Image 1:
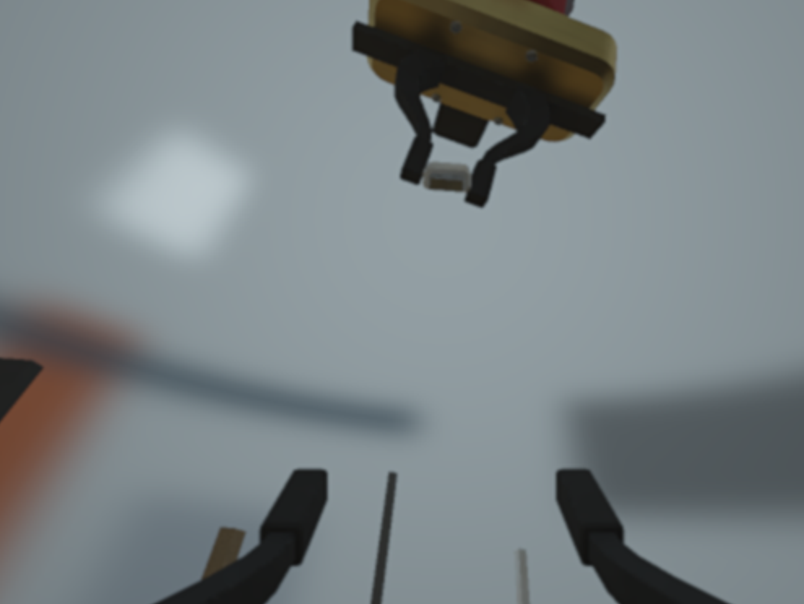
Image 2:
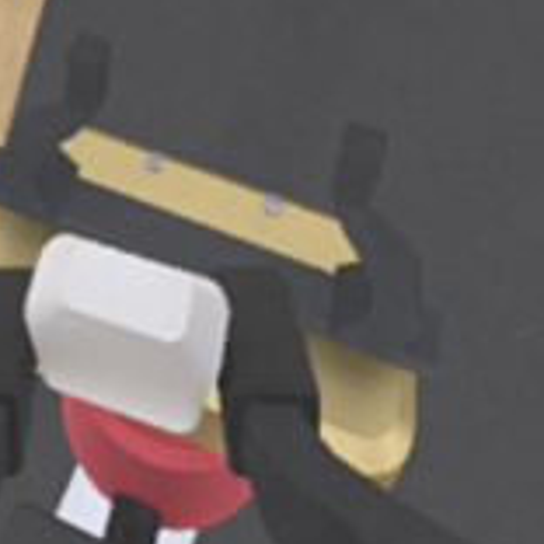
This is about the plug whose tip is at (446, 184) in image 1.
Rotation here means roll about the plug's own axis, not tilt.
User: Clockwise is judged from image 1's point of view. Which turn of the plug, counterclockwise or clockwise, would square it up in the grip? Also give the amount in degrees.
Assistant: 15.6° clockwise
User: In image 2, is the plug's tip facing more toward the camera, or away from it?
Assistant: away
